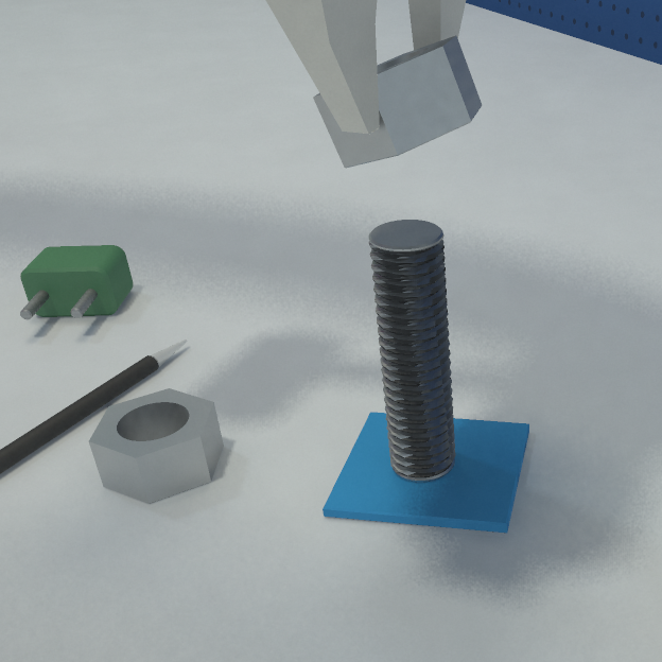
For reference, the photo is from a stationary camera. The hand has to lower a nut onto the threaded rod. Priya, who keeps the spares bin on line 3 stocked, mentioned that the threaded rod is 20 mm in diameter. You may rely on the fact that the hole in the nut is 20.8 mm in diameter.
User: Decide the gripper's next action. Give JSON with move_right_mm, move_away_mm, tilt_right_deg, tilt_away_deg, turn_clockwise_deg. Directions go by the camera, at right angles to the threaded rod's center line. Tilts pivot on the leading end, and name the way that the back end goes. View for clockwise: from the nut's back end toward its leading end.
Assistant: {"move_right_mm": -3.9, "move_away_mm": 5.4, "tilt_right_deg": 19, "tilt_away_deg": -9, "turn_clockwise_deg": 0}
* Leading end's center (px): [415, 136]
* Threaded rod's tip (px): [405, 232]
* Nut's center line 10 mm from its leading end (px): [398, 95]
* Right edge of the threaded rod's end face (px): [441, 230]
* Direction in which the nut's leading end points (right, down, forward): [0.35, 0.84, 0.42]
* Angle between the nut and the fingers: 21 degrees
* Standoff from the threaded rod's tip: 26 mm
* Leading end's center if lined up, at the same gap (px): [398, 130]
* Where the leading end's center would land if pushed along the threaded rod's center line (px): [421, 240]
